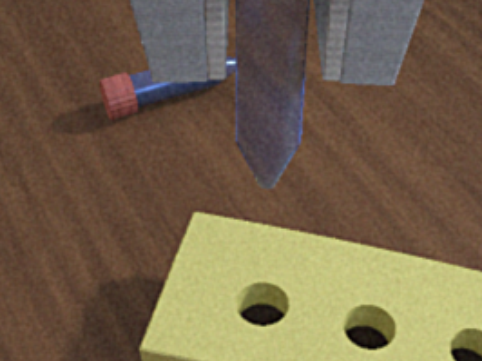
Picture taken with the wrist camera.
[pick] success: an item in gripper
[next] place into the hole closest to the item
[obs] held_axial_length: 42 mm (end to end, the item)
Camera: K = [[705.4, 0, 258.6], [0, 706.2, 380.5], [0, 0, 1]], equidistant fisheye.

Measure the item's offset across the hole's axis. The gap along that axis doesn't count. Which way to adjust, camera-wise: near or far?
Far.
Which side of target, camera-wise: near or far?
Near.
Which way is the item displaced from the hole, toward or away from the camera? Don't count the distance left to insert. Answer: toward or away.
toward
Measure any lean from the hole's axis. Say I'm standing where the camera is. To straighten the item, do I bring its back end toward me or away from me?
Toward
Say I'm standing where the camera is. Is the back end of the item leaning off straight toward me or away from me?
Away
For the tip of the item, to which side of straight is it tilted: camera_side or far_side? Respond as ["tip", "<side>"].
["tip", "camera_side"]
